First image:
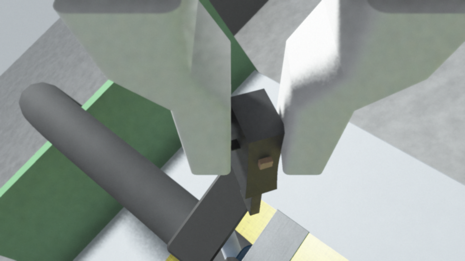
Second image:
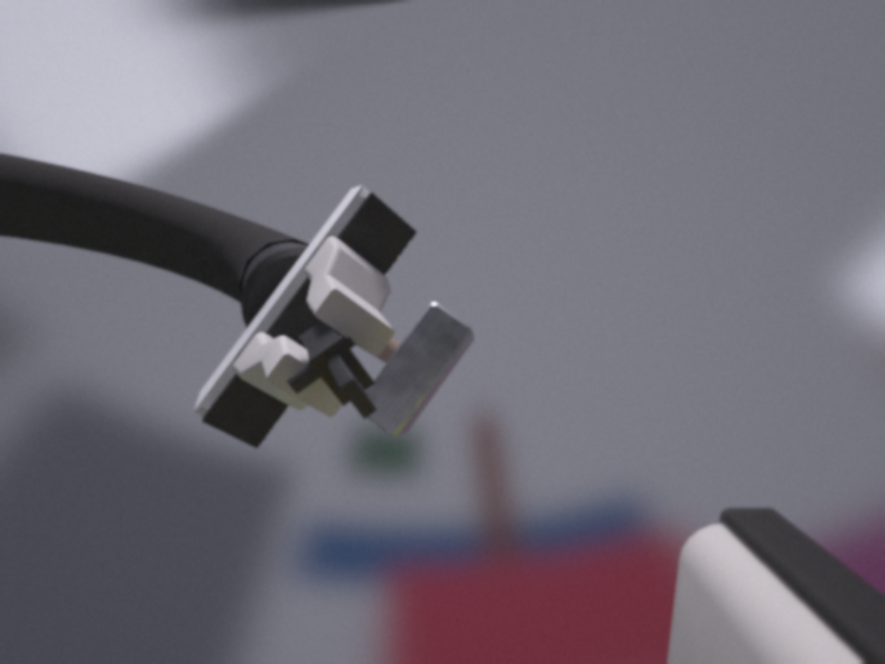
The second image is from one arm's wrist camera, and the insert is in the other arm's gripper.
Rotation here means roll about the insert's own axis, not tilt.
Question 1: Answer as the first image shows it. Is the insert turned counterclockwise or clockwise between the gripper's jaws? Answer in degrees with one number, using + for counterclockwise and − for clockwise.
+19
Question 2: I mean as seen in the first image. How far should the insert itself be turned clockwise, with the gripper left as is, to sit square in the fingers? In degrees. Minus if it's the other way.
+19
